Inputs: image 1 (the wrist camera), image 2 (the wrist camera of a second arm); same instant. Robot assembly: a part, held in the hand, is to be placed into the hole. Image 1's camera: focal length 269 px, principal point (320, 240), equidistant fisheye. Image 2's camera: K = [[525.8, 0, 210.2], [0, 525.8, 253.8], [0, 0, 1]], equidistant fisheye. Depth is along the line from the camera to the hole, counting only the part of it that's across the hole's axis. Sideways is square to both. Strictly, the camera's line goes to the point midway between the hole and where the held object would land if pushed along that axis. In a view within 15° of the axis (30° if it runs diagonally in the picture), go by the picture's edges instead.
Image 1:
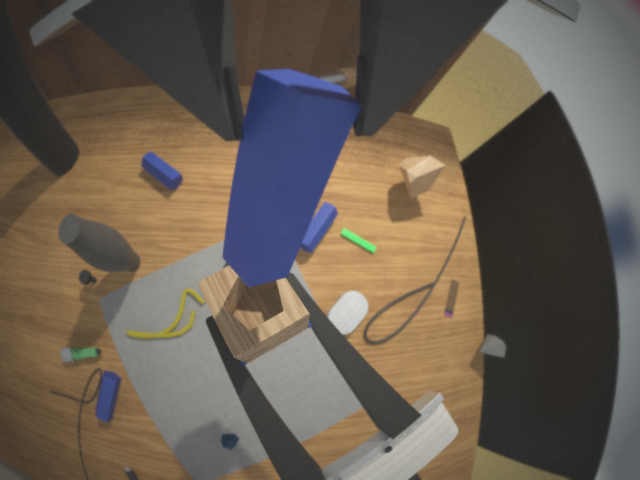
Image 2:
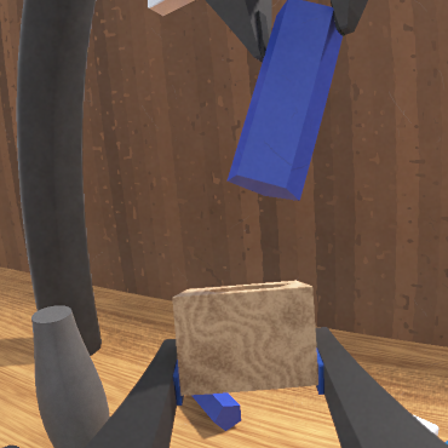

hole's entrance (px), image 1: (253, 298)
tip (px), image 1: (257, 259)
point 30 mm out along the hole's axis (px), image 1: (240, 272)
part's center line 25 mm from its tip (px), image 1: (270, 209)
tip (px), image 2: (262, 188)
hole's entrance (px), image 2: (246, 287)
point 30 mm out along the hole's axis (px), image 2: (239, 196)
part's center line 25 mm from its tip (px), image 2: (282, 119)
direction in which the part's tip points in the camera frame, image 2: [-0.28, 0.96, -0.03]
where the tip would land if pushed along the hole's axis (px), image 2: (270, 285)
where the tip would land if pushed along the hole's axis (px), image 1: (267, 290)

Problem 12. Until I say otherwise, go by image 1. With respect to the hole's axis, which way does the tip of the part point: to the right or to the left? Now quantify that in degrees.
20.5° left

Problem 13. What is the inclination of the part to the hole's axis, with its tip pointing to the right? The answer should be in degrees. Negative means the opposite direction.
-20.5

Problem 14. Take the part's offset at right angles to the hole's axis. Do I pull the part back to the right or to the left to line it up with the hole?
left

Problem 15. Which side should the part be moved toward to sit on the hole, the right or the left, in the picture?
left

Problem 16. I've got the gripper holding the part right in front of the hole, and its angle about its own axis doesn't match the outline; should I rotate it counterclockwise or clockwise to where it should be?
Rotate it 5.2° counterclockwise.

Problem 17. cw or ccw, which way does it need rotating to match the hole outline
ccw

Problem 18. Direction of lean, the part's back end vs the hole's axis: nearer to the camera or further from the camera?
further

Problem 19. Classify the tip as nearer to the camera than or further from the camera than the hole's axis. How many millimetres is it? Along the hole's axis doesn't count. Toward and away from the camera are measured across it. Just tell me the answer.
1.5 mm further

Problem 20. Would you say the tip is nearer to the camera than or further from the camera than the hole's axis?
further
